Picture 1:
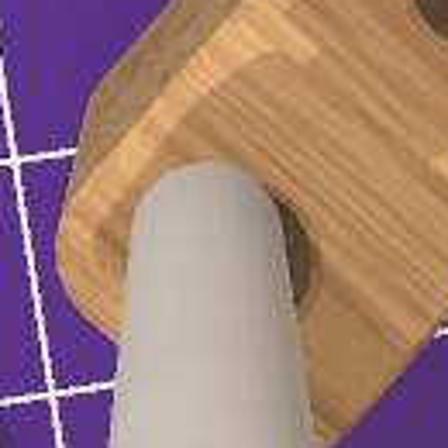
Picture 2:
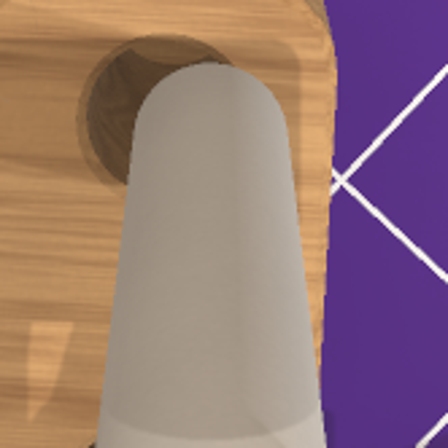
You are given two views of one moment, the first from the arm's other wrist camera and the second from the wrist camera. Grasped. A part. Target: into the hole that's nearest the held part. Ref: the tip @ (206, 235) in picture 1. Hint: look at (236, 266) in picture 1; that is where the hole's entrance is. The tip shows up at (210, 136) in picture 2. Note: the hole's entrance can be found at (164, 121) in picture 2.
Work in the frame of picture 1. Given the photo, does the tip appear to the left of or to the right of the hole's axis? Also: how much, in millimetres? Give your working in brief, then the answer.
Tip at (206, 235), hole at (236, 266)
Gap along the axis ≈ 1.7 mm
Pushed straight in, it lands at (206, 230)
Its miss has a component of 27.6 px left
Scale that way ≈ 8.22 px/mm
Offset = 27.6 / 8.22 = 3.4 mm
So: 3.4 mm left
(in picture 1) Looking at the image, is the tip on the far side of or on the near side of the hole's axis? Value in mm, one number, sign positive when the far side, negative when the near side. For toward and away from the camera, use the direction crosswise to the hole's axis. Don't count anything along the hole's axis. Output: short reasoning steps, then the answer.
Picture 1: tip at (206, 235), hole at (236, 266)
Picture 2: tip at (210, 136), hole at (164, 121)
Let g be the gap along the axis, d the offset away from picture 1's camera, and s the offset to the right in picture 1
s ≈ -3.4 mm
In picture 1 it looks -3.7 mm out along the axis: 0.34 g + 0.94 d + 0.02 s = -3.7
In picture 2 it looks 1.4 mm out along the axis: 0.34 g - 0.67 d + 0.66 s = 1.4
Solving: g = 1.8 mm, d = -4.5 mm
So: -4.5
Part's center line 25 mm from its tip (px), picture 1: (208, 315)
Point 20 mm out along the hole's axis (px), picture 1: (240, 331)
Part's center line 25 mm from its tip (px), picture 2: (210, 223)
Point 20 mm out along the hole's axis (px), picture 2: (159, 186)
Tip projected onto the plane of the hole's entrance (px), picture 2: (210, 131)
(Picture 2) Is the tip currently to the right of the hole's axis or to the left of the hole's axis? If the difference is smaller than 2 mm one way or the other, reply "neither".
Right
